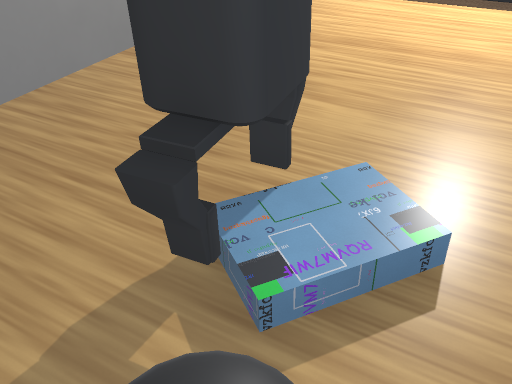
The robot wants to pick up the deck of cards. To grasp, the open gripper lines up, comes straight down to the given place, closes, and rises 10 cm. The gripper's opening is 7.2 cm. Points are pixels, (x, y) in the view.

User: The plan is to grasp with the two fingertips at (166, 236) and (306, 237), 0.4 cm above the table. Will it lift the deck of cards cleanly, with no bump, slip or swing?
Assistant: No.
